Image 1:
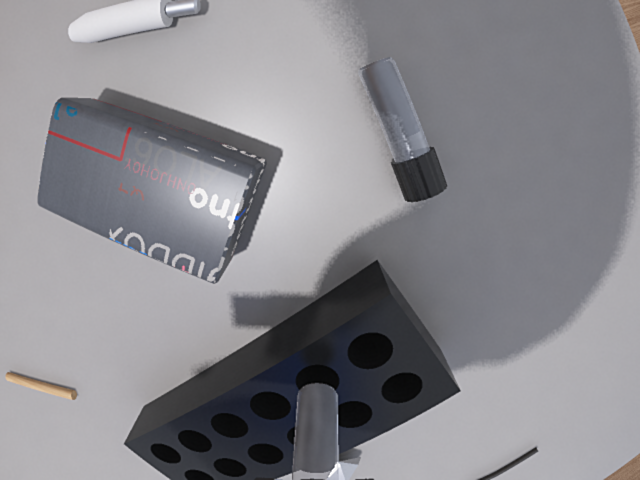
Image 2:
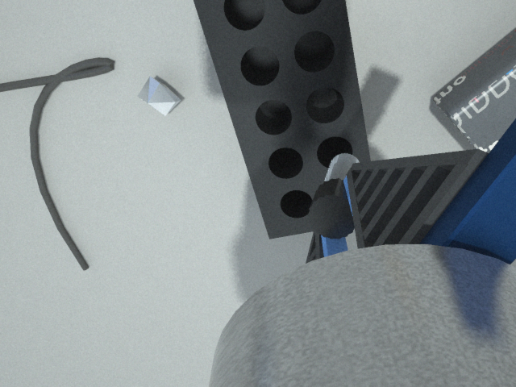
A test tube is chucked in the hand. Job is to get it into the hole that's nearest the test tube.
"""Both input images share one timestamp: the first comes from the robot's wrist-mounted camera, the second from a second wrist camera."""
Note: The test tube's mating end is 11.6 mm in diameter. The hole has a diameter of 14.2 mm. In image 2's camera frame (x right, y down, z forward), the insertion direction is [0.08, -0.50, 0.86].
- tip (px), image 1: (317, 393)
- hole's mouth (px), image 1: (317, 381)
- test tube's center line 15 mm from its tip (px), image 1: (316, 437)
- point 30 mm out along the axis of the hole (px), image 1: (317, 454)
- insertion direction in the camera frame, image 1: [0.00, -0.32, 0.95]
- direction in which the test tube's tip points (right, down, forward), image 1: [0.02, -0.51, 0.86]
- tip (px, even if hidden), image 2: (345, 167)
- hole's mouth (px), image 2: (334, 153)
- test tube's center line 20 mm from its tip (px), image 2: (340, 187)
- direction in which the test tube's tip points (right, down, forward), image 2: [0.27, -0.40, 0.88]
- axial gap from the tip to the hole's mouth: 10 mm
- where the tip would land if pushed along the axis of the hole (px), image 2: (342, 156)
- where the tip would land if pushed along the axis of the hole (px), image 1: (317, 373)

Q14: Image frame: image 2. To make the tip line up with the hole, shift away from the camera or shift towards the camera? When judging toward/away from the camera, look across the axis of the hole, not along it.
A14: towards

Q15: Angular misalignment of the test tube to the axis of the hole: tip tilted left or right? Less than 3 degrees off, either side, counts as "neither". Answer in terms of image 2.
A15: right

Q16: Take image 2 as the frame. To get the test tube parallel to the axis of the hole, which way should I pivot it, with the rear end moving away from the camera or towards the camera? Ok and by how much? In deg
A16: 9 degrees away
